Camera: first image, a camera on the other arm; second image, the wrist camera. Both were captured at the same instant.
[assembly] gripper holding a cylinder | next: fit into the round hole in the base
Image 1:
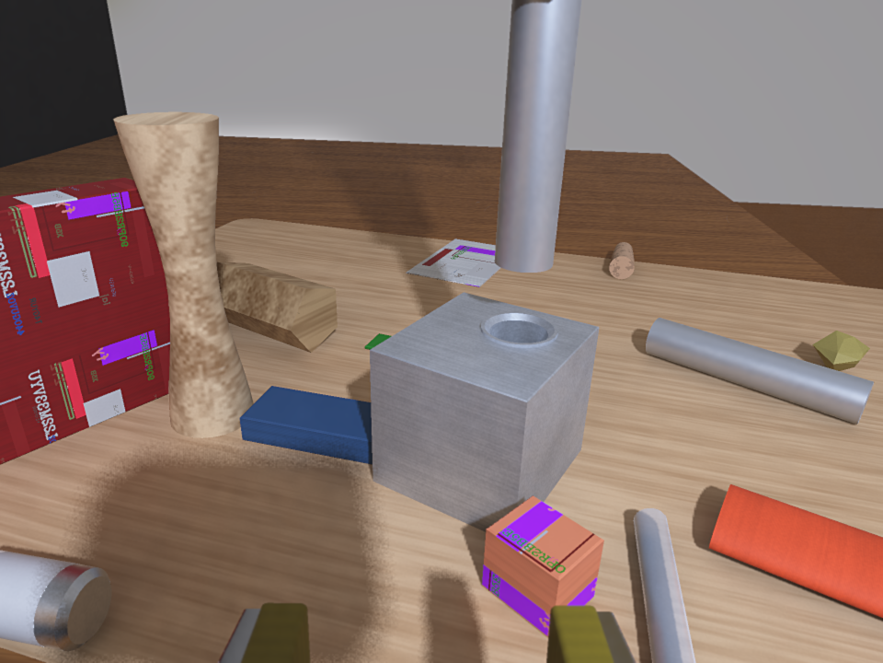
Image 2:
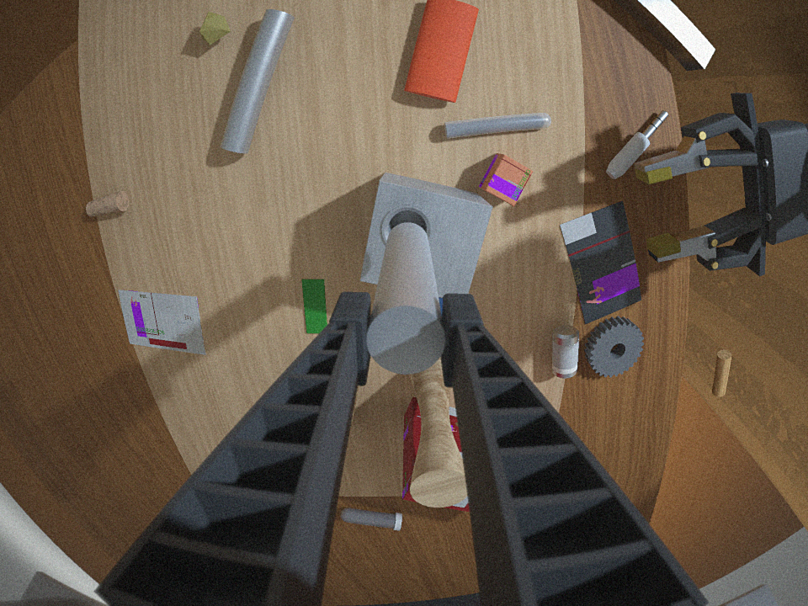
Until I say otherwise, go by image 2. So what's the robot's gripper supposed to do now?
It's lined up and straight, so slide it straight in.
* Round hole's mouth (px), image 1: (519,327)
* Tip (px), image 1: (523,262)
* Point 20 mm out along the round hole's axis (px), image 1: (523,275)
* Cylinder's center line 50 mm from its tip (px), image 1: (537,108)
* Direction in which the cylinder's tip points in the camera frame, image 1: [-0.03, 0.90, 0.43]
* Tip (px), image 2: (407,242)
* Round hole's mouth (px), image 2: (407,230)
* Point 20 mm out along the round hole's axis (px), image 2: (407,239)
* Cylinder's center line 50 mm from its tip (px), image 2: (407,278)
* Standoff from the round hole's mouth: 24.5 mm
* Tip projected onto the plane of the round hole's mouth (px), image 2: (407,231)
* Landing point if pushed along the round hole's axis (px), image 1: (517,327)

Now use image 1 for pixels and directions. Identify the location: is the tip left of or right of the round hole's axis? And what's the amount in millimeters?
Left, 0.5 mm
